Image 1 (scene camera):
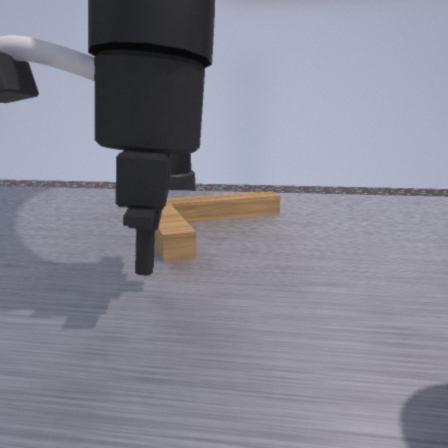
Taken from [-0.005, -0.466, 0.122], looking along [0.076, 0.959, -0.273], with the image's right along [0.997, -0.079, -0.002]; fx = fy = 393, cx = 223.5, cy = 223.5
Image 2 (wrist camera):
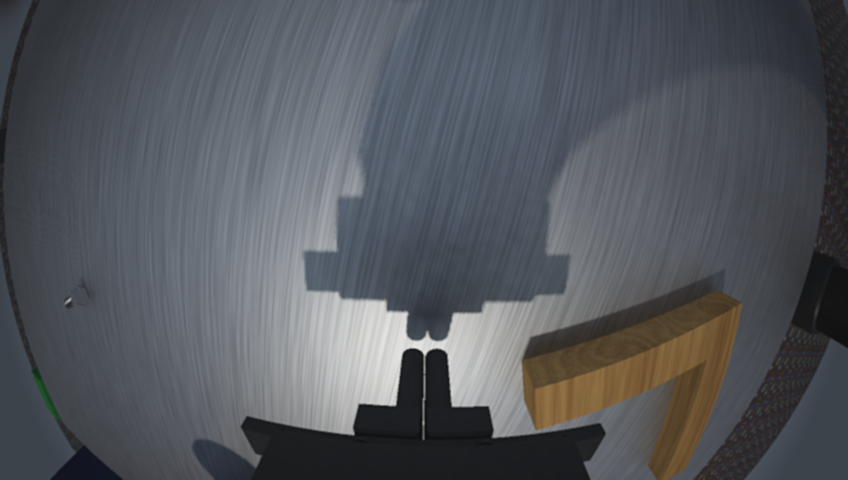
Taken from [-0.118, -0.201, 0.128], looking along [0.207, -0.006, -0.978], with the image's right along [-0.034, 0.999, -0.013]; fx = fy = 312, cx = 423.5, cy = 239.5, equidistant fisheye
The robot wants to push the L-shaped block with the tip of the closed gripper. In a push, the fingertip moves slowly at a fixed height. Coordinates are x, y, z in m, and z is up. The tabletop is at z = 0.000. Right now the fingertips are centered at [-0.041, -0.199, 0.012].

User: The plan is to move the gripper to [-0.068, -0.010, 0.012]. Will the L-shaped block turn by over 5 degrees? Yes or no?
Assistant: No

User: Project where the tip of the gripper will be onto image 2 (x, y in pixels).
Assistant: [734, 291]

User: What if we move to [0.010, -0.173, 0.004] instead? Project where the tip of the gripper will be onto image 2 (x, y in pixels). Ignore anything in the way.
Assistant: [470, 425]
